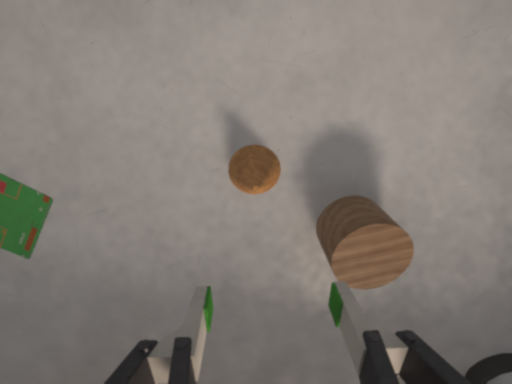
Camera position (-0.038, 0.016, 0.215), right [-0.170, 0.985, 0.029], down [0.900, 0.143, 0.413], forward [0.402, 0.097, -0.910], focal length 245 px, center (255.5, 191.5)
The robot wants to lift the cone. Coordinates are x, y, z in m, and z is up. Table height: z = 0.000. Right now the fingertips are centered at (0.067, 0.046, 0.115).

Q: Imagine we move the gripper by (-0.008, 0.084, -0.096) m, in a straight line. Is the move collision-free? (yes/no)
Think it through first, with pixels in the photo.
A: Path of the gripper's tip: (271, 295) to (352, 216)
Height above the table: 0.115 m to 0.020 m
After 0.085 m, a finger hits the cylinder at (376, 224).
Answer: no

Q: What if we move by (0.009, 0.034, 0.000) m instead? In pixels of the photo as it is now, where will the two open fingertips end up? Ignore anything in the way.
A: (269, 314) and (380, 310)

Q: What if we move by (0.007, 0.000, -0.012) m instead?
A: (213, 289) and (320, 285)
